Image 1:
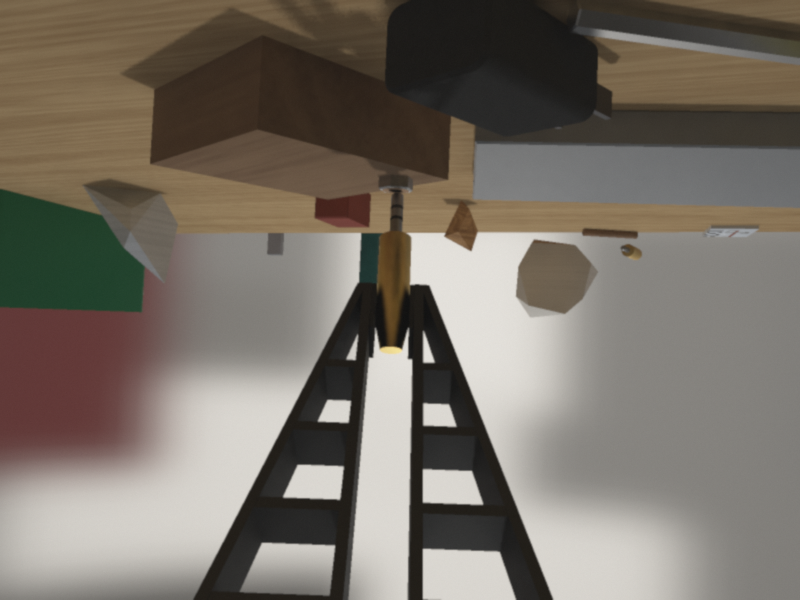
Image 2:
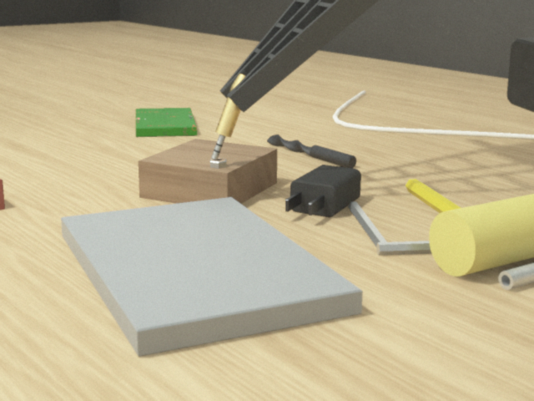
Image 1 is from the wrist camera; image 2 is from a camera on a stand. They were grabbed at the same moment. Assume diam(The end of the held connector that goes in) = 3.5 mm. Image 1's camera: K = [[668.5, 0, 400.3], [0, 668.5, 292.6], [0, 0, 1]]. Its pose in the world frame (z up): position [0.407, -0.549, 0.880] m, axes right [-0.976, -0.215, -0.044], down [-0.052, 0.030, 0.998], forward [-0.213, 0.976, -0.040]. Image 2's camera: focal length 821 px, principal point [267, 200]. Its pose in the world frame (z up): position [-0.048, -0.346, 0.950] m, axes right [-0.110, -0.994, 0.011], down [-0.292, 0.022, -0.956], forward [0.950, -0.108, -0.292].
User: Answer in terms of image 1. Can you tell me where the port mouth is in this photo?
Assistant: [395, 190]
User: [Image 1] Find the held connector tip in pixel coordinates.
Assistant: [397, 194]
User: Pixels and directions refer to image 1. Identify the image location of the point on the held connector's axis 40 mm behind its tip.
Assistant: [391, 327]
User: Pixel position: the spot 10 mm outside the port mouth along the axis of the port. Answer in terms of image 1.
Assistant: [393, 226]
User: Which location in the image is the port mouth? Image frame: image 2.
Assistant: [218, 159]
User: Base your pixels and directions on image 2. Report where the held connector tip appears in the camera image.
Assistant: [214, 159]
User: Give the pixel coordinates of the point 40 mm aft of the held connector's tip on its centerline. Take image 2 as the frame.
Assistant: [240, 87]
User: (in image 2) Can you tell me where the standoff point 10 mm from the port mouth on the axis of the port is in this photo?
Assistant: [218, 141]
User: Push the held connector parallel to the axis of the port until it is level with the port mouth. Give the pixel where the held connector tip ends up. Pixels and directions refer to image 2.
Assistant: [214, 160]
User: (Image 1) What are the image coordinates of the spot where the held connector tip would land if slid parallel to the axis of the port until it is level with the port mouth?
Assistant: [397, 192]
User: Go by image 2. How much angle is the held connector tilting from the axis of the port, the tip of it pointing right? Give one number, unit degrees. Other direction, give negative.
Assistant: -20
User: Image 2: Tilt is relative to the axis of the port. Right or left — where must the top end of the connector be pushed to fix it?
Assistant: It must be pushed to the left.
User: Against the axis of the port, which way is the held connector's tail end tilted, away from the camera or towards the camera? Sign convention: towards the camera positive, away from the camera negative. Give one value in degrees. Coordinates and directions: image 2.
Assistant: -5
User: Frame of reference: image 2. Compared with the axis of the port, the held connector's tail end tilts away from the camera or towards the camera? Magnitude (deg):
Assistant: away, 5°
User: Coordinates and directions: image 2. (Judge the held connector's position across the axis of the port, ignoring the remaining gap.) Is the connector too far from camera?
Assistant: No
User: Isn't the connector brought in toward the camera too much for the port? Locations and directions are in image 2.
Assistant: Yes
